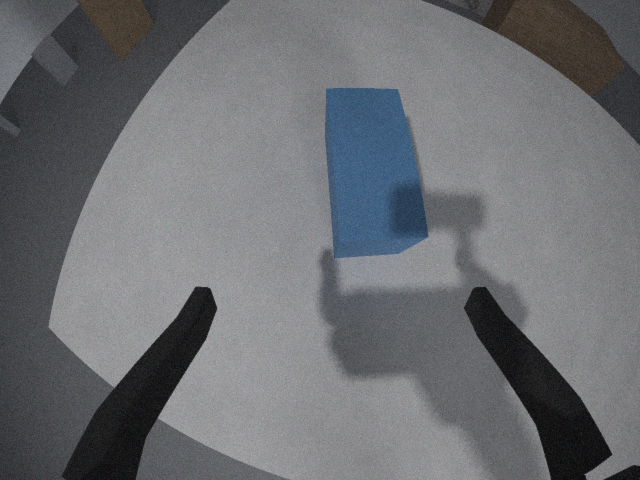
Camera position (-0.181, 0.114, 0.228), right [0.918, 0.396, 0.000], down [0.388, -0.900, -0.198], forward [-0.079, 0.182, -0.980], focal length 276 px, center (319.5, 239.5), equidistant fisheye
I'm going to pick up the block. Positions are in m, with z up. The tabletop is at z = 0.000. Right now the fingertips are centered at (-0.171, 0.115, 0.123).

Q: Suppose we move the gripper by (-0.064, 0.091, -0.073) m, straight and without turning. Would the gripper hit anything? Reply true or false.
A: true

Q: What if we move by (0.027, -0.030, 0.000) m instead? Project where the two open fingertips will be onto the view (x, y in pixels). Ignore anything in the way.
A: (247, 394) and (489, 381)

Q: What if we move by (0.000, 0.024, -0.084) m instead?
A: (273, 267) and (419, 267)
